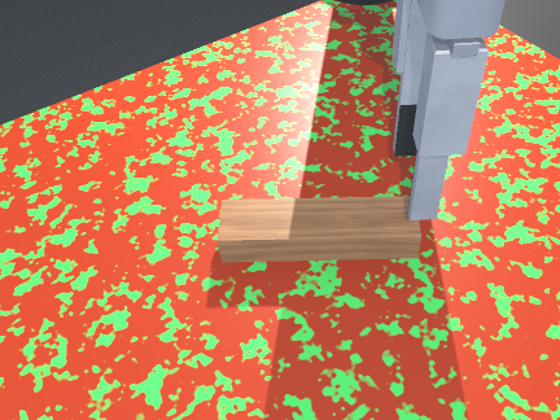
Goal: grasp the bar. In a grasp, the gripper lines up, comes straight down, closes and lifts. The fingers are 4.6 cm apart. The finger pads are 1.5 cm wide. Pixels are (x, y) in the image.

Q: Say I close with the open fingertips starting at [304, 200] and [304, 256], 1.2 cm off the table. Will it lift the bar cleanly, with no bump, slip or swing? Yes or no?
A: Yes
